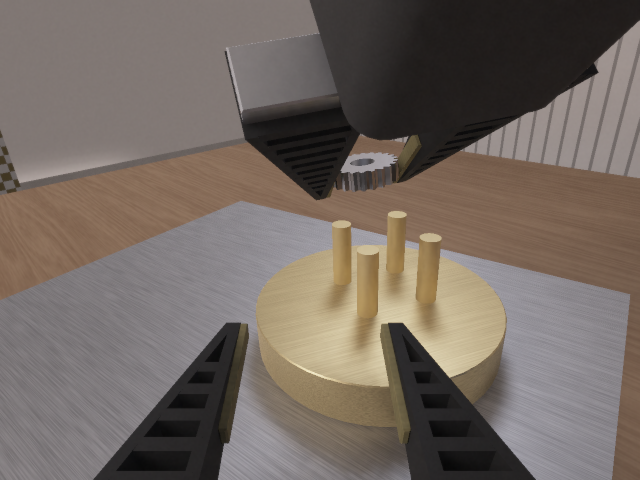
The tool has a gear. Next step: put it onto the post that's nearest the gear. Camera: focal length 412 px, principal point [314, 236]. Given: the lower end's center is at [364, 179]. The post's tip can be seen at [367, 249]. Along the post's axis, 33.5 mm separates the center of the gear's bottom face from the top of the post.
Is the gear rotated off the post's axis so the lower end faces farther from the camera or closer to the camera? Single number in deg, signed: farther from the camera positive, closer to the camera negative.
1.4
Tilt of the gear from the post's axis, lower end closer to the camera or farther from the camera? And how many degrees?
Farther, 1.4°
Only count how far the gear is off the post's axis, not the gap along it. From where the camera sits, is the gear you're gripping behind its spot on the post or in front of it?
Behind
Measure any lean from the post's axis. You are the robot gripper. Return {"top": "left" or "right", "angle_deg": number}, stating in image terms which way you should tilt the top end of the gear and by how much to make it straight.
{"top": "right", "angle_deg": 5.5}
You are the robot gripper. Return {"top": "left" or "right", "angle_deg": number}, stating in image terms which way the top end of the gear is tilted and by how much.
{"top": "left", "angle_deg": 5.5}
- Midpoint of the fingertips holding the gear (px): [360, 184]
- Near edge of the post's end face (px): [367, 255]
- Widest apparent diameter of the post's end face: 22 px
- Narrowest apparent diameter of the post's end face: 10 px
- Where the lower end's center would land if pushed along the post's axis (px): [363, 247]
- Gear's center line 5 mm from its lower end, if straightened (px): [364, 168]
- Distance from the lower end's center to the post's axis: 2.8 mm
